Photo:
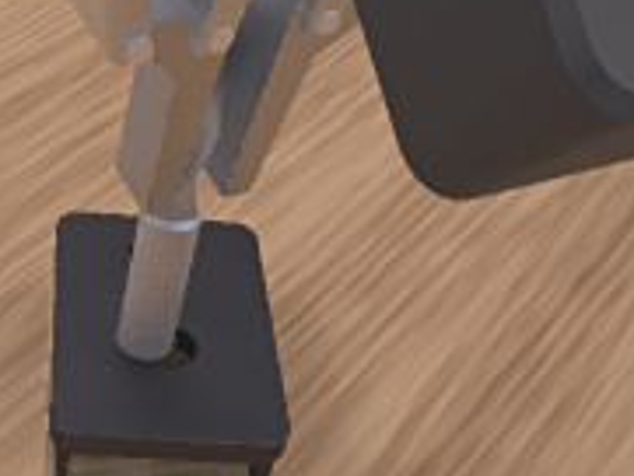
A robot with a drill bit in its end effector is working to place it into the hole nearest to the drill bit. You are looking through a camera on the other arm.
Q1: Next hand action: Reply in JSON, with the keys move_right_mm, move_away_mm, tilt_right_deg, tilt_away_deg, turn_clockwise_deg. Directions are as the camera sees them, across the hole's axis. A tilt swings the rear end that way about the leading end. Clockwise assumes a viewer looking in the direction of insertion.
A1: {"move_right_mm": 5.2, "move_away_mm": 1.5, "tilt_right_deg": -2, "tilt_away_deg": -2, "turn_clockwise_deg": 0}
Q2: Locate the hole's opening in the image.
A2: (165, 345)
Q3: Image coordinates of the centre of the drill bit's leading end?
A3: (143, 345)
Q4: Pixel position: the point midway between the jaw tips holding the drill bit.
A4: (183, 179)
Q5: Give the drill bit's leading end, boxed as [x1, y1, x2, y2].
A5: [122, 330, 165, 360]
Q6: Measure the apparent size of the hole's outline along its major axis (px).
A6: 65 px
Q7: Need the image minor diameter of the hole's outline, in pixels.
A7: 44 px
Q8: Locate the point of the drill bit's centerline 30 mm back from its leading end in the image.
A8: (165, 242)
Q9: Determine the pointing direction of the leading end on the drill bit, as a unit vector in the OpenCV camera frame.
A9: [-0.14, 0.70, 0.70]
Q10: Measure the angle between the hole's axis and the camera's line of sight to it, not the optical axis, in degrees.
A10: 47°
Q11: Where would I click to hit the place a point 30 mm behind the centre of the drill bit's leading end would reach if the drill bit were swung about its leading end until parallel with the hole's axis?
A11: (160, 244)
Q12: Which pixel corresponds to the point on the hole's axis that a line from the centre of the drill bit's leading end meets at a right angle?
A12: (165, 344)
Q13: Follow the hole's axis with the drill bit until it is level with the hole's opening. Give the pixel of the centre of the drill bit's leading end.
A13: (143, 346)
